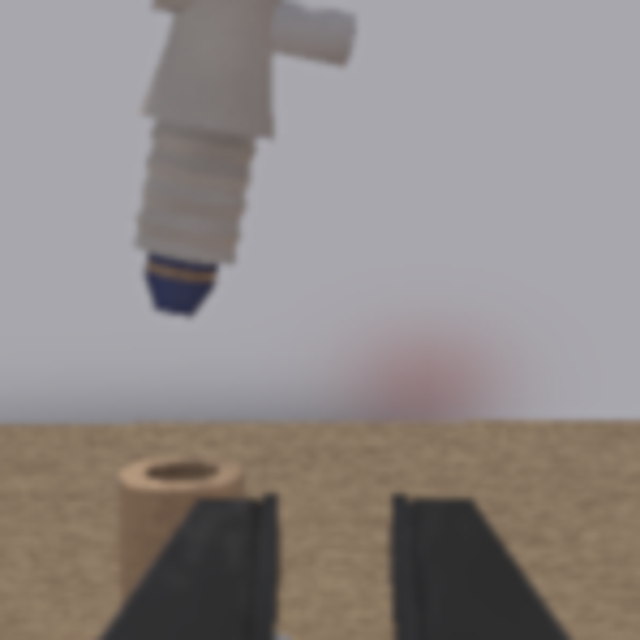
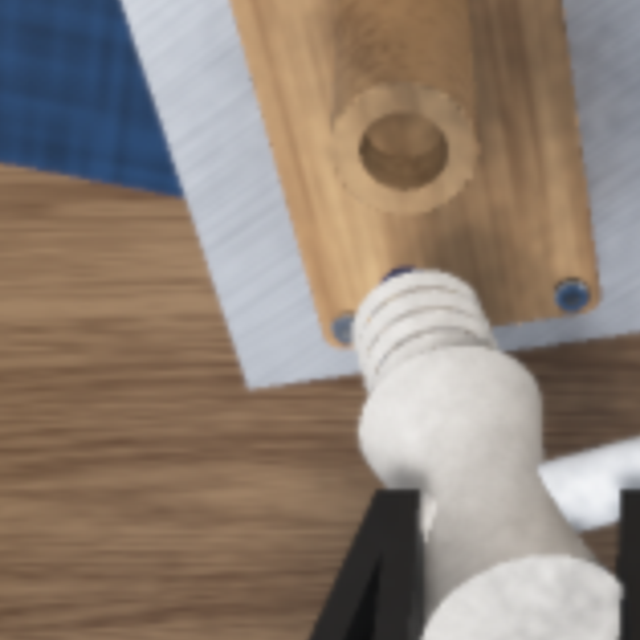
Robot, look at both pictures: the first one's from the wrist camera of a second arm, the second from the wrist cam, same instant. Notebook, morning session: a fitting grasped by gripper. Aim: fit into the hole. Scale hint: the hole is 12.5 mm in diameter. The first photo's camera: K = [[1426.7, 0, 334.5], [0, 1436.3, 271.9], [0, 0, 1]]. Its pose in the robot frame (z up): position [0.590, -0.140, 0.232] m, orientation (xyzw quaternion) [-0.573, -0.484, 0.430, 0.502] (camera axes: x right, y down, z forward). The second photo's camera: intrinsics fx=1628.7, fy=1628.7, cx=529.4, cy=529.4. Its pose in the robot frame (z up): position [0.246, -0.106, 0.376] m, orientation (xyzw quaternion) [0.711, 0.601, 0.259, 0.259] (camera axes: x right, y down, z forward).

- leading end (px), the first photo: x=174, y=312
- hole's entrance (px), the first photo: x=181, y=471
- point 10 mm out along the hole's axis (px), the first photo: x=180, y=411
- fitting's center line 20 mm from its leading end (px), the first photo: x=196, y=187
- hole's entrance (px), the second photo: x=404, y=151
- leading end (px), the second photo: x=404, y=287
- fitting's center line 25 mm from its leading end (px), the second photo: x=443, y=400
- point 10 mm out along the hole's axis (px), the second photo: x=404, y=189
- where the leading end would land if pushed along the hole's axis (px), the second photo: x=403, y=179
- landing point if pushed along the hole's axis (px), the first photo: x=177, y=479

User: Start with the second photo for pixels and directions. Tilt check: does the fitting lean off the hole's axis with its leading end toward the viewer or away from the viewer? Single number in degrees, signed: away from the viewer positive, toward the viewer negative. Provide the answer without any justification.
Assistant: 1

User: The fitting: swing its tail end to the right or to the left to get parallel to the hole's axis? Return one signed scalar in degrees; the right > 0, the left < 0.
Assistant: -11

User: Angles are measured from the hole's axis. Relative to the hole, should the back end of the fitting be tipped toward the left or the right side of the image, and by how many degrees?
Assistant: Toward the left side, 11 degrees

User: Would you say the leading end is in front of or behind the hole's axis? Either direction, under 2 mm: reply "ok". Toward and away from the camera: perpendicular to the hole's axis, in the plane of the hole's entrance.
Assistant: behind

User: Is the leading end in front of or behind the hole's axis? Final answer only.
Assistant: behind

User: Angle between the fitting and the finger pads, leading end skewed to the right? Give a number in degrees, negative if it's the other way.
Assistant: -14
